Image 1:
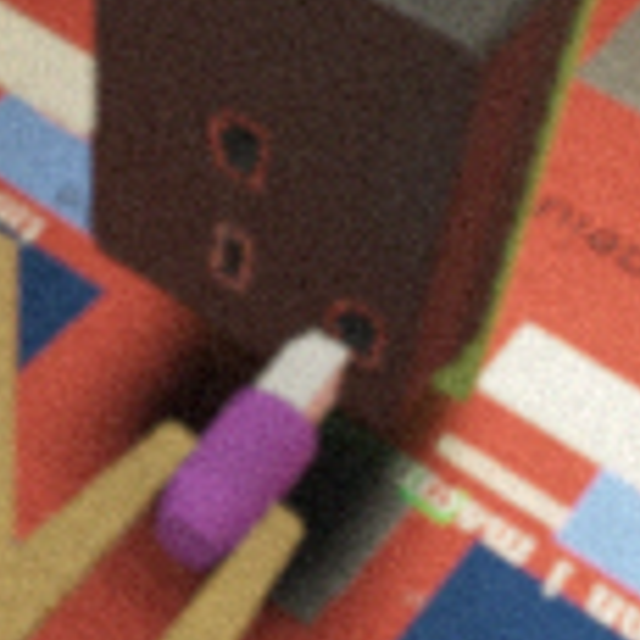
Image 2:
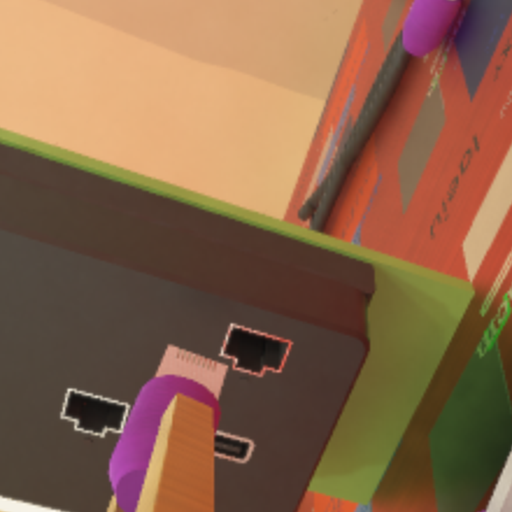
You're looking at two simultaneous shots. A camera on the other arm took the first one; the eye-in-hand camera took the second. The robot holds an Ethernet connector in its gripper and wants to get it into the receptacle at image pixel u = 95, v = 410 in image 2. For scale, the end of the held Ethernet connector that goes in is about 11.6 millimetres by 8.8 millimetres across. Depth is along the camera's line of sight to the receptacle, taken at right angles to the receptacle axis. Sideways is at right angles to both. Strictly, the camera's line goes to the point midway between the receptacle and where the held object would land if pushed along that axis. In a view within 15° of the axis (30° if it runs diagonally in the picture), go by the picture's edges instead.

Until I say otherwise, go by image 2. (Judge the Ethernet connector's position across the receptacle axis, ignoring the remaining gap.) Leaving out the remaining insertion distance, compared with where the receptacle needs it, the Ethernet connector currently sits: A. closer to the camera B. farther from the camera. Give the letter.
A

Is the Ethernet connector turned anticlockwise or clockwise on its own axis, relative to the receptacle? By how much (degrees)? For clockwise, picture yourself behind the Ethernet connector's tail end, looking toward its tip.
clockwise, 1.4°

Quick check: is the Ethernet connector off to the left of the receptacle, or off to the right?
It's off to the right.
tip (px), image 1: [323, 363]
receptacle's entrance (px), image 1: [242, 149]
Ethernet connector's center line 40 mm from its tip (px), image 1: [189, 535]
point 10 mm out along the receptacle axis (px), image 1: [206, 185]
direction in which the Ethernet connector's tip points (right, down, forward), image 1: [0.49, -0.57, 0.66]
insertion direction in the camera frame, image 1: [0.56, -0.60, 0.57]
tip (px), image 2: [193, 368]
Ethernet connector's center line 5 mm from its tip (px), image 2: [188, 381]
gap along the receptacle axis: 17.0 mm
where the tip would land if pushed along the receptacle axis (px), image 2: [202, 322]
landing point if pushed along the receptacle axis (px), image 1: [380, 297]
